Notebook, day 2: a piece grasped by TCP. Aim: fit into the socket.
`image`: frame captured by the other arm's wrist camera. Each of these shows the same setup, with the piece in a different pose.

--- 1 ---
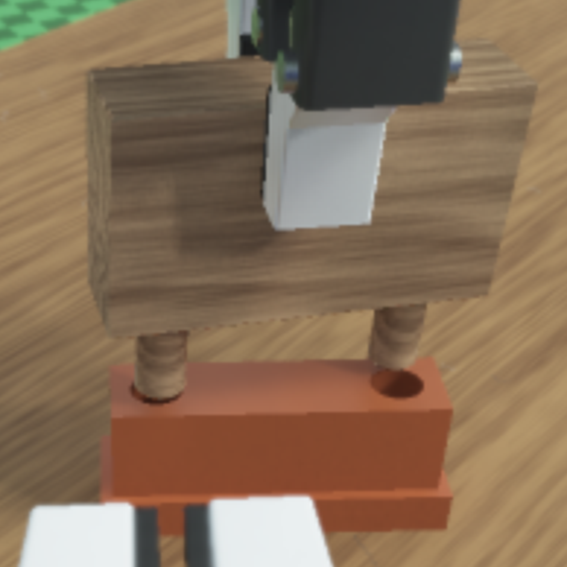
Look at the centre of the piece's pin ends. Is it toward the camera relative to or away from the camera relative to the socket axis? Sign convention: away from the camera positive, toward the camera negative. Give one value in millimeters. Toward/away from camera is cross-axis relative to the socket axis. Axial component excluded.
0.2
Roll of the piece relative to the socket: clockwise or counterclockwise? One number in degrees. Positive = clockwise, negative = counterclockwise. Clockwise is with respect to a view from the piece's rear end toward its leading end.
-11
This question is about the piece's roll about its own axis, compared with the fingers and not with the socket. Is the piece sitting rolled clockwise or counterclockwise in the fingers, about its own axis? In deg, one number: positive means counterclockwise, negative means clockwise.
6
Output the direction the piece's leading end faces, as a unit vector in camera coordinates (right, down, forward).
[-0.01, 0.75, 0.67]

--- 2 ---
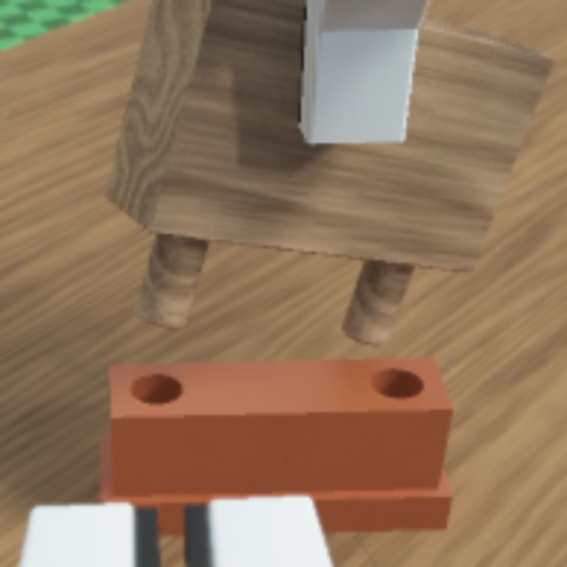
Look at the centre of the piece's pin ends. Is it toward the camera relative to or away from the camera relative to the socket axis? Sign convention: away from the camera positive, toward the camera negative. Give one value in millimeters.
1.8
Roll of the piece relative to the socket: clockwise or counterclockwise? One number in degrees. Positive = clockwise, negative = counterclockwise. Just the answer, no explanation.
-22
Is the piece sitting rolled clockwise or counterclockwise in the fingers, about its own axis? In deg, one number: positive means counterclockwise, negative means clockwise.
22
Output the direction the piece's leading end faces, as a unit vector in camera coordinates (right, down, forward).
[-0.24, 0.86, 0.45]
